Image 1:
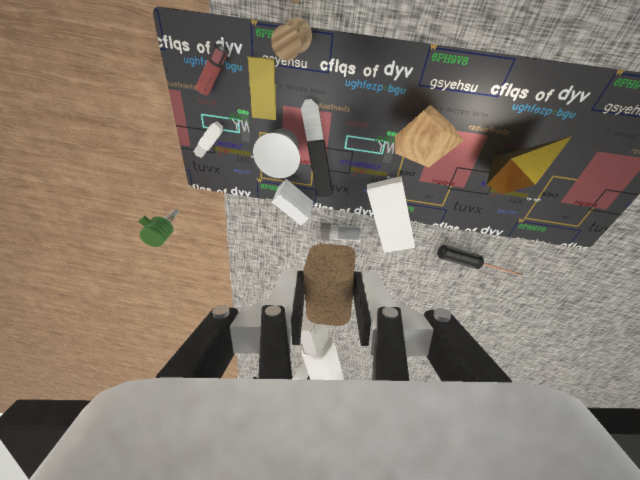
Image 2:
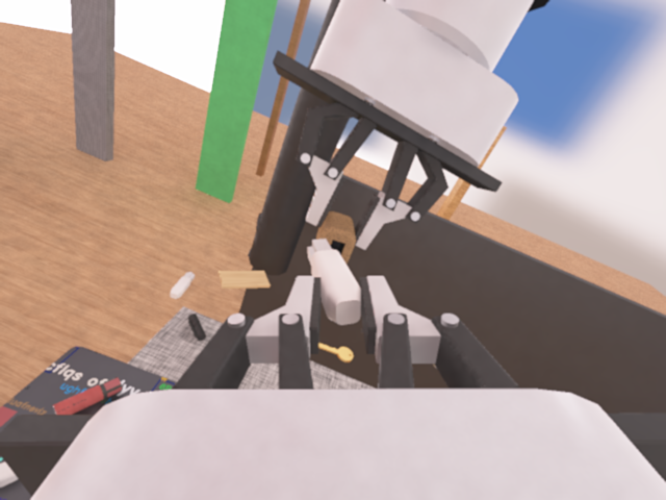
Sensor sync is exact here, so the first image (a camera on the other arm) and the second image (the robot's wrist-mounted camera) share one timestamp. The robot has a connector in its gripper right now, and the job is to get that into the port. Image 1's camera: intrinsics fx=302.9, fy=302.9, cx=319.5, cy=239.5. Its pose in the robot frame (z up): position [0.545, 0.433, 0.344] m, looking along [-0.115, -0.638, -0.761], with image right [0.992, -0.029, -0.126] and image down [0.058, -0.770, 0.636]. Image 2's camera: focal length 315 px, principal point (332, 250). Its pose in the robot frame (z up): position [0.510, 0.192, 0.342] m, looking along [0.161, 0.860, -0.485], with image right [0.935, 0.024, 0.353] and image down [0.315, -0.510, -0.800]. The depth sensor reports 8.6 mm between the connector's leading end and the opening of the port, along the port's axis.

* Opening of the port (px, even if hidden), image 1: (332, 305)
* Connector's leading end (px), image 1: (310, 320)
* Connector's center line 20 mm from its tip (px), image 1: (319, 353)
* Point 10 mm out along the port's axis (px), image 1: (331, 321)
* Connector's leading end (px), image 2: (319, 250)
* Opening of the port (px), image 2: (335, 251)
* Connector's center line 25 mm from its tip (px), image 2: (330, 275)
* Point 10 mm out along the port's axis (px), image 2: (335, 261)
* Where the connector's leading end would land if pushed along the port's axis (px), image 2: (319, 242)
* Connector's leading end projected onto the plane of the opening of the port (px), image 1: (309, 307)

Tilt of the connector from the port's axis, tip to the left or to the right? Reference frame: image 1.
Left

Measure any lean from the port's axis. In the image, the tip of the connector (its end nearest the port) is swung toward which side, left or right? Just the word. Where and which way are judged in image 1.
left

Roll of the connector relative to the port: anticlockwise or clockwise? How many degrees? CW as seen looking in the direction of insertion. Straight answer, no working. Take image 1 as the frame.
18° anticlockwise

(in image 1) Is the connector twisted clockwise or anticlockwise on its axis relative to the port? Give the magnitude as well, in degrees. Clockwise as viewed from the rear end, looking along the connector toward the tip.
18° anticlockwise

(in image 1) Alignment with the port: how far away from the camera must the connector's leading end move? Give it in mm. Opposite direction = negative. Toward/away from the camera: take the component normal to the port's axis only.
1

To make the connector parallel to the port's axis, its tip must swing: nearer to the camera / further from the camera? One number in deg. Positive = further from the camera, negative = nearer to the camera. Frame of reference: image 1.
-8

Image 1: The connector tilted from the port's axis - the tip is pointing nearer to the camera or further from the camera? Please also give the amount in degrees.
8° further

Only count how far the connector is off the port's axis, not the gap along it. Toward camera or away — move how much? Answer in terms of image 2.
5 mm away from the camera.

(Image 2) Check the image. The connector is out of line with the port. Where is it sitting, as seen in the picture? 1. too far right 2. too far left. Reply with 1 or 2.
2

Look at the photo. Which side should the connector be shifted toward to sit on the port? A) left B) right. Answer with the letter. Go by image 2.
B
